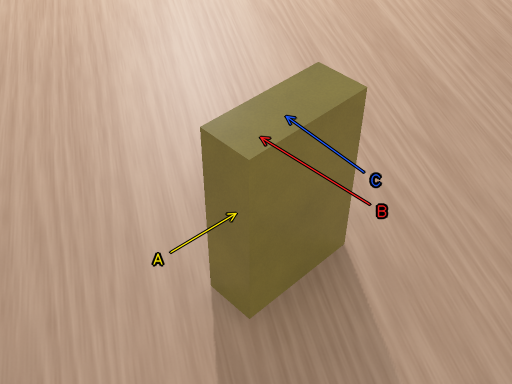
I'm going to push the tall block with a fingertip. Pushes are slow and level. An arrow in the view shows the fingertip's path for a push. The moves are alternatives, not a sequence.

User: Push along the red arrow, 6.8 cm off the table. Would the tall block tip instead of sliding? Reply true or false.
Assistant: true

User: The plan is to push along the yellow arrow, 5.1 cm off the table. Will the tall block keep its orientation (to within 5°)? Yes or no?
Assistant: Yes

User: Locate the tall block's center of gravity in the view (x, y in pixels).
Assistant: (282, 194)
